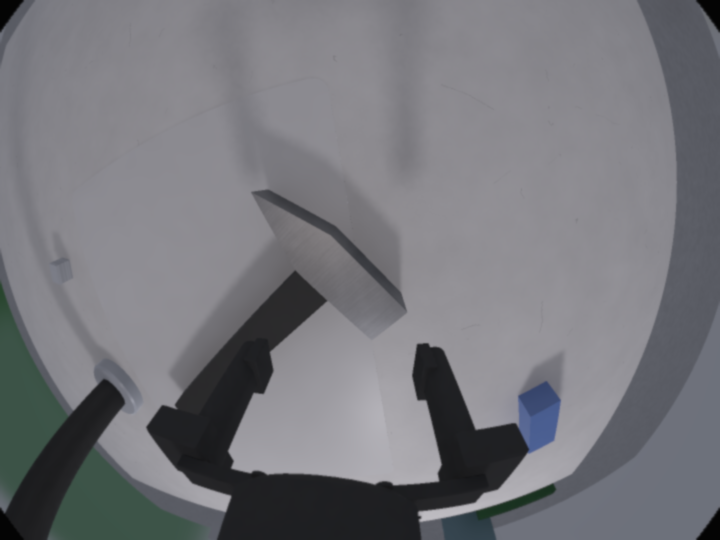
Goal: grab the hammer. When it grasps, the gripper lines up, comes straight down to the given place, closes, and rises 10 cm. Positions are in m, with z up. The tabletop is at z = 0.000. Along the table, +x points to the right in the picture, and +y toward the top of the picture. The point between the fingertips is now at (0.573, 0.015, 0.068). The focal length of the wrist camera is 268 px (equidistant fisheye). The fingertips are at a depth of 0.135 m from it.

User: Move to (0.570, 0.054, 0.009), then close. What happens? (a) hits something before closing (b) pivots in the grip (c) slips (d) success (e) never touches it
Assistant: b
